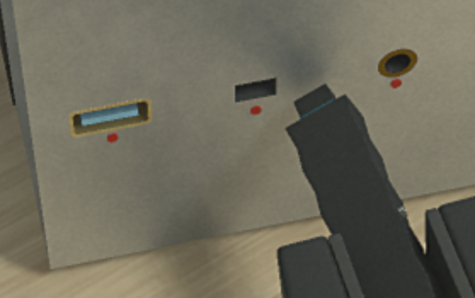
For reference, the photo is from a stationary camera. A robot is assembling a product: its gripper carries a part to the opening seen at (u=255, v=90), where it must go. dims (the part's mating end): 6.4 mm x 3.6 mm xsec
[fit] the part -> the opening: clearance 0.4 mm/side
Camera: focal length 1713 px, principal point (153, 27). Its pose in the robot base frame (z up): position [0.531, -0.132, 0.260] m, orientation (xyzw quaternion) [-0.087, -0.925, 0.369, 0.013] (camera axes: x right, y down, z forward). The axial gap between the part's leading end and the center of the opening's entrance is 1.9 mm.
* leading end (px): (313, 97)
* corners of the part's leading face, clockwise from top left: (292, 101), (325, 82), (334, 93), (301, 111)
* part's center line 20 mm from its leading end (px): (351, 185)
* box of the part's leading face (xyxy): [292, 82, 334, 111]
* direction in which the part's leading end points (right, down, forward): [-0.25, -0.69, 0.68]
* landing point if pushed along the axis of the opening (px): (310, 89)

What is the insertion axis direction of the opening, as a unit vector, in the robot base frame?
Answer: [0.04, -1.00, 0.00]

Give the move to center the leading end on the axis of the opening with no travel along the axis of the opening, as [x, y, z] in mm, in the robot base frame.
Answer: [9.6, 0.4, 2.5]

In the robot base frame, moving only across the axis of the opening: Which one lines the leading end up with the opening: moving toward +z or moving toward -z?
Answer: +z

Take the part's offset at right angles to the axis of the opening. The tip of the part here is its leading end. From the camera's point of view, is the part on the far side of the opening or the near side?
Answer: The far side

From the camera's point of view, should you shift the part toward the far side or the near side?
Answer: The near side

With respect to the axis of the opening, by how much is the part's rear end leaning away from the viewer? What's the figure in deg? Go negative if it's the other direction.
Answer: 0

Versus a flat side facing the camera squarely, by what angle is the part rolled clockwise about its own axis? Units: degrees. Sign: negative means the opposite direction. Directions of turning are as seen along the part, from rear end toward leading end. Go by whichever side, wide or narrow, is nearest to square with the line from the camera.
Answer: -10

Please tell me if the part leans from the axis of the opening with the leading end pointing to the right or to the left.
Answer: left

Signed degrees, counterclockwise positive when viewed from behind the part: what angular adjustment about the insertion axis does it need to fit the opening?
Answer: -27

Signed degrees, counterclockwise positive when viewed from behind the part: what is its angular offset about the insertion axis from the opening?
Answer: +27

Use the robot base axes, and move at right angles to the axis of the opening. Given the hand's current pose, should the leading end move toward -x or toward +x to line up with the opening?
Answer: +x
